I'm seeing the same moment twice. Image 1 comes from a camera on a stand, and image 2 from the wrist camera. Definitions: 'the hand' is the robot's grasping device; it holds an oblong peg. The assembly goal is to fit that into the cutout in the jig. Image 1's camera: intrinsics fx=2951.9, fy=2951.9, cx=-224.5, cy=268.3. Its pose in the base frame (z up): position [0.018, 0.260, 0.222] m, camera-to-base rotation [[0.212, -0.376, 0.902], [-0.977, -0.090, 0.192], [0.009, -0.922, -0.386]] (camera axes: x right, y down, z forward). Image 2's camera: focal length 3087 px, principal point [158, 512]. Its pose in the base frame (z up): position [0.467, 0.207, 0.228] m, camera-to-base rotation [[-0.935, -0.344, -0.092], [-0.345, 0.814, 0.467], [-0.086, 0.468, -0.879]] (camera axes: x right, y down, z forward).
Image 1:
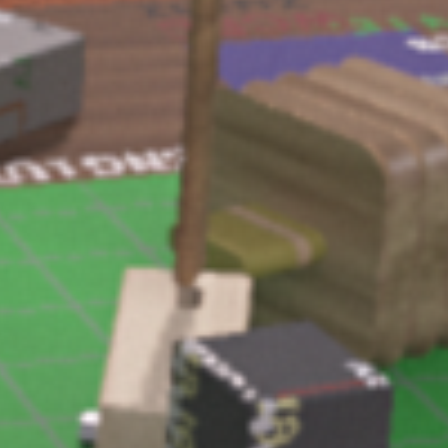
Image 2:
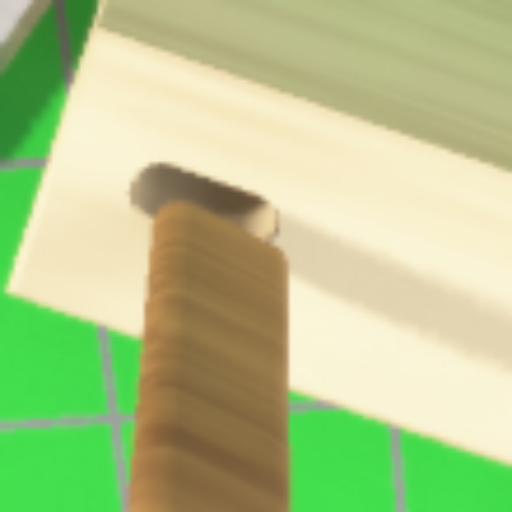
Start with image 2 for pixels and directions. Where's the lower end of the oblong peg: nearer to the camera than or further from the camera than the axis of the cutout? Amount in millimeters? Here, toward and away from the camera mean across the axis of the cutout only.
further, 0.6 mm

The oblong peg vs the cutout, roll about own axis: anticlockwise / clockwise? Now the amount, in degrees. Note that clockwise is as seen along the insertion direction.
clockwise, 10 degrees

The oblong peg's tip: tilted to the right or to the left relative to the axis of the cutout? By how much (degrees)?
left, 3 degrees

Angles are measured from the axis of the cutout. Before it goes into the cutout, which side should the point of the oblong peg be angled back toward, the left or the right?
It should be angled back toward the right.

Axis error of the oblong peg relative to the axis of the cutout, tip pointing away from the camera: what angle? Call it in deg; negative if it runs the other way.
0

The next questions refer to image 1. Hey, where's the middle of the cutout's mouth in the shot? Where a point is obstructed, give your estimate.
[189, 296]

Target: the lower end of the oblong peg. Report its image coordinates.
[188, 275]

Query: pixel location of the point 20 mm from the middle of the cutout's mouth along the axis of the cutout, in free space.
[197, 178]

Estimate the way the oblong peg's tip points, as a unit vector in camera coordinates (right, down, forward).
[0.00, 0.90, 0.43]

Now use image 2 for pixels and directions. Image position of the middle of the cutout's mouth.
[204, 208]

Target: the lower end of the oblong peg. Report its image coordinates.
[220, 244]

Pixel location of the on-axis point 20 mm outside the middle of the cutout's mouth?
[180, 333]

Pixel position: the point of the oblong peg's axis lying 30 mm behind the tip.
[211, 458]

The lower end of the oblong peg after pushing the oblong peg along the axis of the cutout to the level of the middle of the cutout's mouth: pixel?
[224, 219]

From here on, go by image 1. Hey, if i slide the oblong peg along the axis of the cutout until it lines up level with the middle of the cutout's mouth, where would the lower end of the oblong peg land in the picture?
[186, 300]
